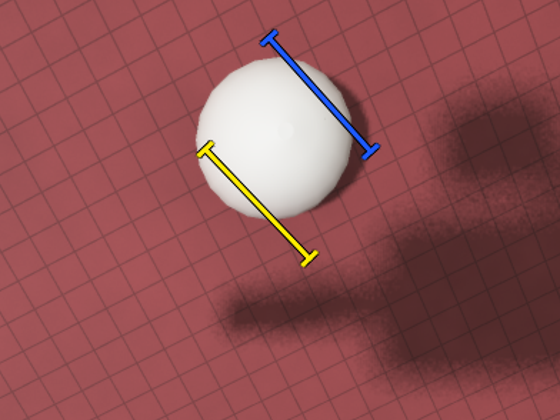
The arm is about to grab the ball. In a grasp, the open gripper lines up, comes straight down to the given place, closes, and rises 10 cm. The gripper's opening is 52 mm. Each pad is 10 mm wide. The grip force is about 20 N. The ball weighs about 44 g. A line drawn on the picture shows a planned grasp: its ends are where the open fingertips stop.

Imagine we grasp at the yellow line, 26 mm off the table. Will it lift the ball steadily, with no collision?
No
